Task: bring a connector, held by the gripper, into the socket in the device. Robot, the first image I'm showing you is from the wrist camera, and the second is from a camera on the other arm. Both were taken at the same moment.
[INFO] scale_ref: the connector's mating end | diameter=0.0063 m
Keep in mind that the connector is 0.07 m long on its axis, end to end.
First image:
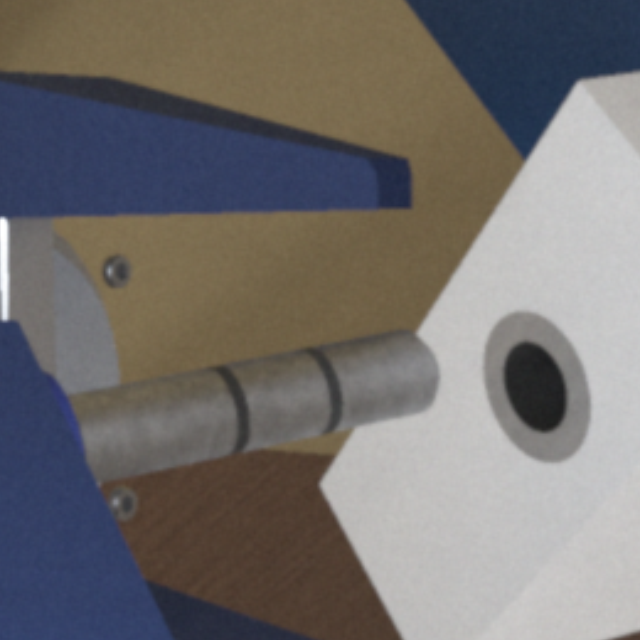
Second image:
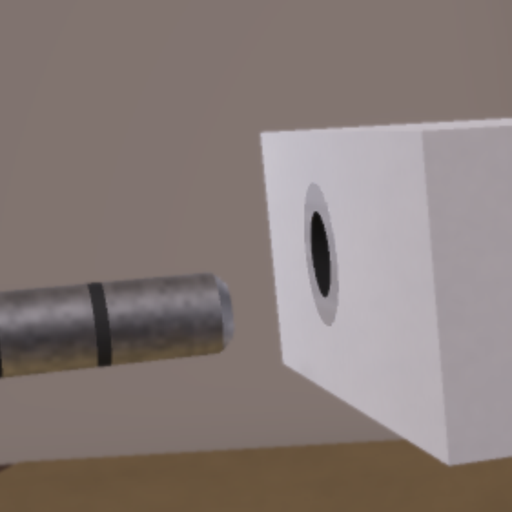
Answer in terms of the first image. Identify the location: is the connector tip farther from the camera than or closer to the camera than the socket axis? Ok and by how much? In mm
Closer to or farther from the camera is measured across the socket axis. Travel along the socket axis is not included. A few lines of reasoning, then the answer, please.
The first image: tip at [421, 368], socket at [535, 386]
The second image: tip at [228, 311], socket at [320, 254]
Let g be the gap along the axis, d the offset away from the first image's camera, and s the offset downward in the first image
s ≈ -3.0 mm
In the first image it looks 7.4 mm out along the axis: 0.79 g + 0.62 d + 0.01 s = 7.4
In the second image it looks 7.4 mm out along the axis: 0.98 g - 0.17 d - 0.11 s = 7.4
Solving: g = 7.6 mm, d = 2.3 mm
So: farther, 2.3 mm
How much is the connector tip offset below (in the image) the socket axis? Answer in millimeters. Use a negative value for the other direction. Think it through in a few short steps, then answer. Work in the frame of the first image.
Tip at [421, 368], socket at [535, 386]
Gap along the axis ≈ 7.7 mm
Pushed straight in, it lands at [505, 351]
Its miss has a component of 40.9 px up in the image
Scale that way ≈ 13.46 px/mm
Offset = 40.9 / 13.46 = 3.0 mm
So: -3.0
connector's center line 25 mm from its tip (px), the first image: [119, 431]
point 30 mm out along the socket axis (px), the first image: [177, 464]
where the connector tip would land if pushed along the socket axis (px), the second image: [326, 301]
